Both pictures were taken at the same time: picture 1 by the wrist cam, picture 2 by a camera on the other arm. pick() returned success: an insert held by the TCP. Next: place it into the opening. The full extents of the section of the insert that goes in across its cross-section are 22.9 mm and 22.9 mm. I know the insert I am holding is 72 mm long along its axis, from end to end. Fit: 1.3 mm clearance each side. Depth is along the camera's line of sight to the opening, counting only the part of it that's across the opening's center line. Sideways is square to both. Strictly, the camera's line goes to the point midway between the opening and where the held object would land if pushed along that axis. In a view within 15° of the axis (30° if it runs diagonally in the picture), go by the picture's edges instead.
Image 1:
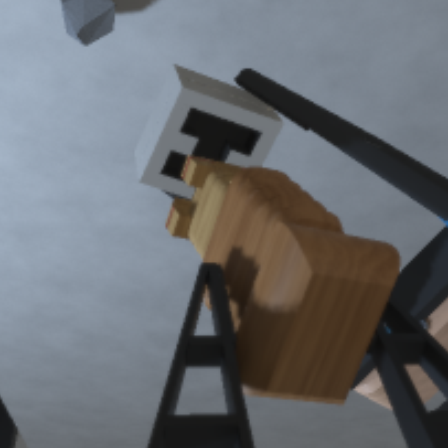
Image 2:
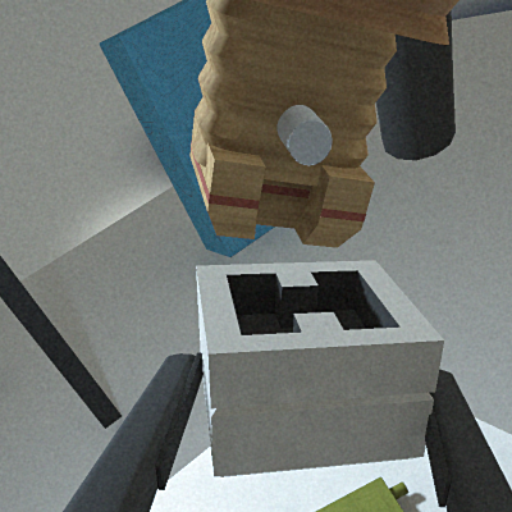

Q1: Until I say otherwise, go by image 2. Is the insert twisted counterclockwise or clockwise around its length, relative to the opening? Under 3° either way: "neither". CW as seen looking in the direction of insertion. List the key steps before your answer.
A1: Across its tip, its midline runs from [208, 209] to [321, 222]
Matched to the opening, that would run from [208, 208] to [322, 224]
So it's rolled about 4° counterclockwise
Answer: Counterclockwise
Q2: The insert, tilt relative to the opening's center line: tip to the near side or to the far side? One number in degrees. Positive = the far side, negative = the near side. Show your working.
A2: If it were straight, the insert would be seen about 74° from end-on
It's seen about 69° from end-on
Its rear end leans 74 - 69 = 5° to the near side, so its tip points to the far side
Answer: 5
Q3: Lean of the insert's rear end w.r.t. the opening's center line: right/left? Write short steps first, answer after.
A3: Tip at [266, 216]
20 mm back along its center line: [292, 82]
If it were straight, that would be at [267, 77]
The difference has a component of 24.6 px right
At about 7.02 px/mm, that's 24.6 / 7.02 = 3.5 mm
Its rear end leans asin(3.5 / 20) = 10° that way, so its tip points left
Answer: Right
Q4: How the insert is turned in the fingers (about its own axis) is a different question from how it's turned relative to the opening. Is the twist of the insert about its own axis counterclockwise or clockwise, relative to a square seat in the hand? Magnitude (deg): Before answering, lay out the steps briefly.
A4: Across its tip, its midline runs from [208, 209] to [321, 222]
Square in the fingers, that would run from [213, 217] to [314, 215]
So it's rolled about 18° clockwise
Answer: Clockwise, 18°
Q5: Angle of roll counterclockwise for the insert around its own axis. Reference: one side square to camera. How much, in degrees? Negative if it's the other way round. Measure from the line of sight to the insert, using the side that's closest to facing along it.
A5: 16
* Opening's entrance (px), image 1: [210, 153]
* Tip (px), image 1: [206, 191]
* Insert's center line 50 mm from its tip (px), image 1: [279, 279]
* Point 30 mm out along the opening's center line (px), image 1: [230, 201]
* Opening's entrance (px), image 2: [306, 298]
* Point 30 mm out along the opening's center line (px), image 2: [315, 110]
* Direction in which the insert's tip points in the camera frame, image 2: [-0.22, 0.79, 0.57]
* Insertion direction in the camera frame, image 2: [-0.04, 0.86, 0.51]
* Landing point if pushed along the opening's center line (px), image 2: [265, 297]
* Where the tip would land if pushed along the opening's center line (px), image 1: [198, 169]
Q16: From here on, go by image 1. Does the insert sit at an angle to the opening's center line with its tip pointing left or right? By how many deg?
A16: Left, 11°
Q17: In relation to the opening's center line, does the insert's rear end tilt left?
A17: No
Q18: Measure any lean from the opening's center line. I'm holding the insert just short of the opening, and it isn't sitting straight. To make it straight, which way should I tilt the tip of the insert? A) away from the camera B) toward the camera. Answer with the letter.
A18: B
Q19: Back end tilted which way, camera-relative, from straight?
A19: Toward the camera.
